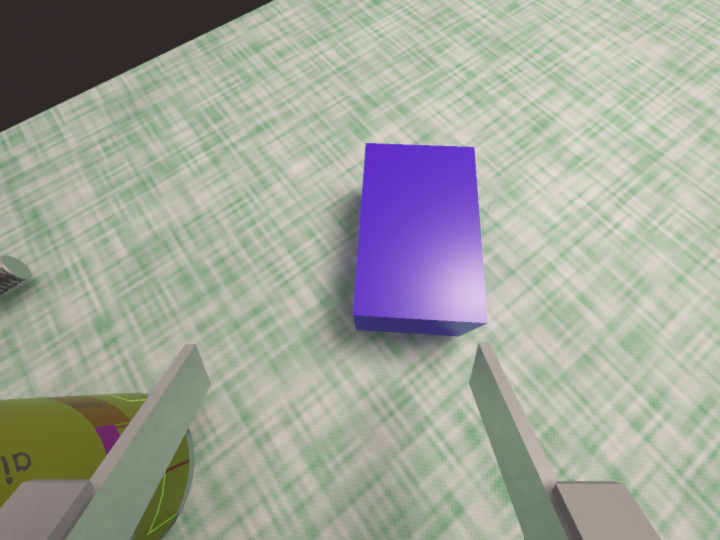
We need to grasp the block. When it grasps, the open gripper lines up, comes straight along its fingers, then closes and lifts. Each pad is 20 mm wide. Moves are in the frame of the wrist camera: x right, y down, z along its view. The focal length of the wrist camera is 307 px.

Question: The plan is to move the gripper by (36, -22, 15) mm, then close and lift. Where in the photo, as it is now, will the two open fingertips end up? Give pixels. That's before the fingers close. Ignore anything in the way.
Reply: (314, 297) and (549, 295)

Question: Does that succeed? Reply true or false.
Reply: false

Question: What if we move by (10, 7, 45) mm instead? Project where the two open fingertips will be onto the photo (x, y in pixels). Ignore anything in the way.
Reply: (271, 349) and (459, 348)

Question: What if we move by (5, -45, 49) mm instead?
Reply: (262, 245) and (446, 243)

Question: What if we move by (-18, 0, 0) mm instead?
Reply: (154, 363) and (421, 362)
